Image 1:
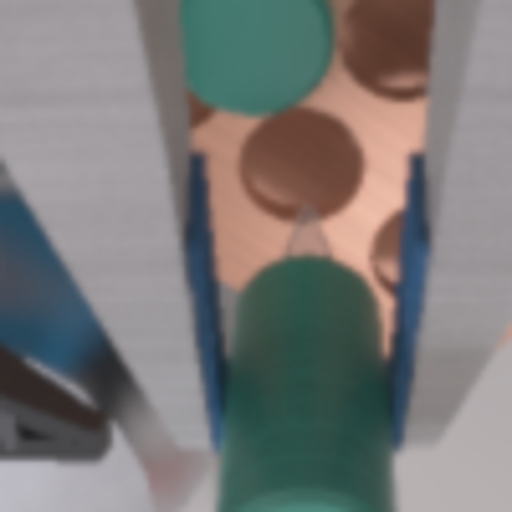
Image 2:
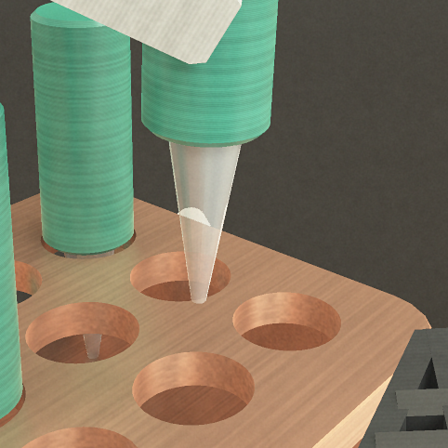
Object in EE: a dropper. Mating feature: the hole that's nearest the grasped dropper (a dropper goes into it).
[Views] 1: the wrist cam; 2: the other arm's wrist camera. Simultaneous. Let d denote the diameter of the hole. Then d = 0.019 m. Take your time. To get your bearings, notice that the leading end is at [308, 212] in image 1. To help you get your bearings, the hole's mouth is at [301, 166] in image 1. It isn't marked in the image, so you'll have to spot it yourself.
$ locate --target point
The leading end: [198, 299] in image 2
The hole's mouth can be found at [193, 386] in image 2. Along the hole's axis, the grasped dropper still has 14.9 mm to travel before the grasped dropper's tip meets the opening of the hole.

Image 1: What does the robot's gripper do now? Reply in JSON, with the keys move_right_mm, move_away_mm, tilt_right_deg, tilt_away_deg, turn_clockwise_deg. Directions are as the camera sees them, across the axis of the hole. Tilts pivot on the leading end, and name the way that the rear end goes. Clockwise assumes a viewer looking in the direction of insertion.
{"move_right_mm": -0.9, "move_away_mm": -0.6, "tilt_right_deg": 0, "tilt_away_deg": -2, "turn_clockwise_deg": 0}
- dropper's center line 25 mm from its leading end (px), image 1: [307, 302]
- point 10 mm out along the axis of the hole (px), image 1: [301, 194]
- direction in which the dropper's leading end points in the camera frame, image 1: [0.00, -0.57, 0.82]
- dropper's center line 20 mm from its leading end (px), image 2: [203, 178]
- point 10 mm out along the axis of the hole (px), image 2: [194, 330]
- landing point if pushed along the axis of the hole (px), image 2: [198, 383]
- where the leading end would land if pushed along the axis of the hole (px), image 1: [308, 170]
